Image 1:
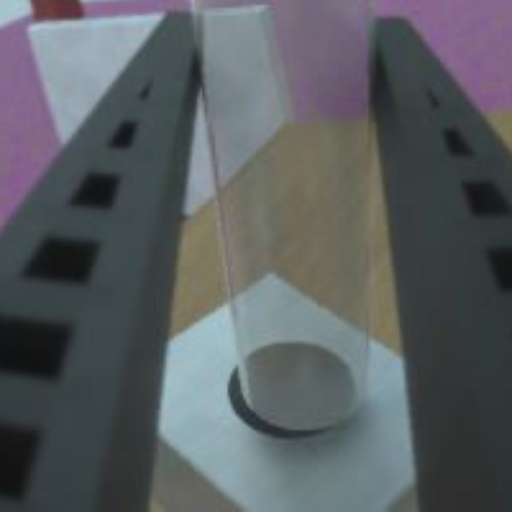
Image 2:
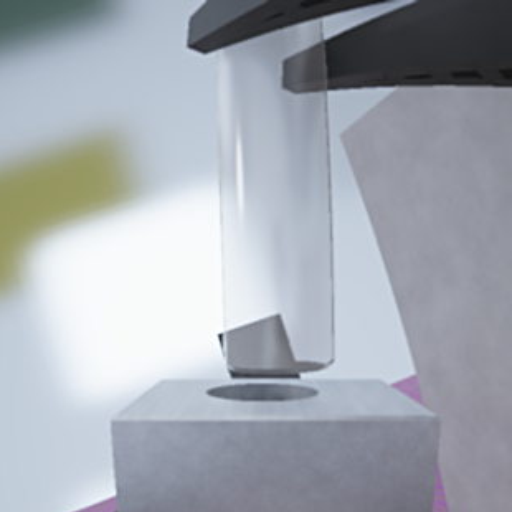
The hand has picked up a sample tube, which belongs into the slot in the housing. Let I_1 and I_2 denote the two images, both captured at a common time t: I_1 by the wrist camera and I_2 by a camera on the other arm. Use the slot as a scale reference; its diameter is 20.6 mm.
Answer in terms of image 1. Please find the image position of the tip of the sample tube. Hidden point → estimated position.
(305,383)
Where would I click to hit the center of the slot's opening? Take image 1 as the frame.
(291,388)
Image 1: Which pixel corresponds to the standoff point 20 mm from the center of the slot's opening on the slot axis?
(290,312)
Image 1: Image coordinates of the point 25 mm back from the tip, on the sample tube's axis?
(299,281)
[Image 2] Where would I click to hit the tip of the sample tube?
(279,366)
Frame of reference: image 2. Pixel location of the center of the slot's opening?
(262,391)
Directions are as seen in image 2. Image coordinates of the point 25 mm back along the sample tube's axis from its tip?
(276,227)
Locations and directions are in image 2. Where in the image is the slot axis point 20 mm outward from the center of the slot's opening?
(262,280)
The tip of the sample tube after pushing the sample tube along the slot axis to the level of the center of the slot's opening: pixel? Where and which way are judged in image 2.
(279,391)
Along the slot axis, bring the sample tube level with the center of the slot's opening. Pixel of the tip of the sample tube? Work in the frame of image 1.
(305,398)
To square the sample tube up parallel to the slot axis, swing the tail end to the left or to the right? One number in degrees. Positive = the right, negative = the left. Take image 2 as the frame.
+2
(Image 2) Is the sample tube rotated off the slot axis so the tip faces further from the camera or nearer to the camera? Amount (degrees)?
1° further
